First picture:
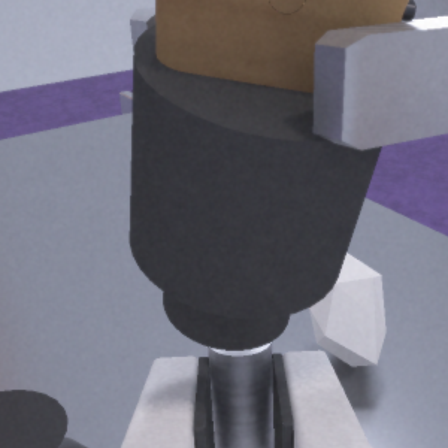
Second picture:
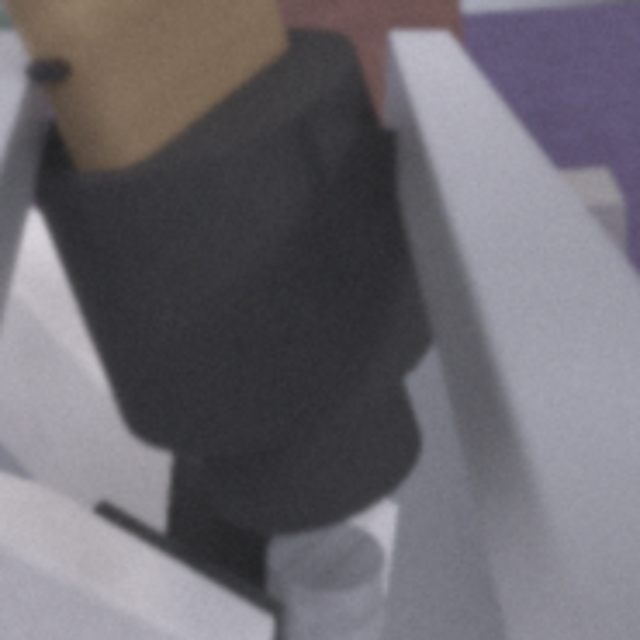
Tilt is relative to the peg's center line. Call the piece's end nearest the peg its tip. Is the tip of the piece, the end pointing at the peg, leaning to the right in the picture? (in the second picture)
Yes
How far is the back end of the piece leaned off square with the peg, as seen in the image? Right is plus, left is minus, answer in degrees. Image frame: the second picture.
-19°
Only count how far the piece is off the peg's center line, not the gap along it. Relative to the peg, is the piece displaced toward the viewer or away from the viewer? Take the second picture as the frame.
Away from the viewer
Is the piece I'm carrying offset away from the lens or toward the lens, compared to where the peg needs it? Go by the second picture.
It's offset away from the lens.
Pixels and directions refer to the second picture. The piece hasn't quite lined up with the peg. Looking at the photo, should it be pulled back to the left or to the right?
It should be pulled back to the right.
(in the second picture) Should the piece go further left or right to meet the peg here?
right
